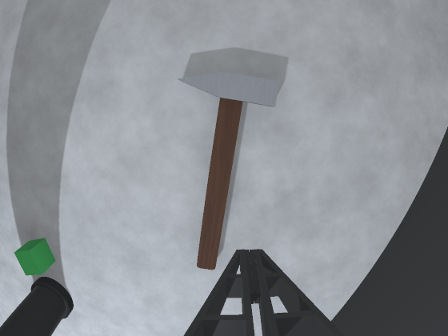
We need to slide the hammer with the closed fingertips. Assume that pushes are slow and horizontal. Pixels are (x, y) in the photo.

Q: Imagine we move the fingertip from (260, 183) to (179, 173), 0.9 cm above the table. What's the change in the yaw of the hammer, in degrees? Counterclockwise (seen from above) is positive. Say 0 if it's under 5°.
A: -35
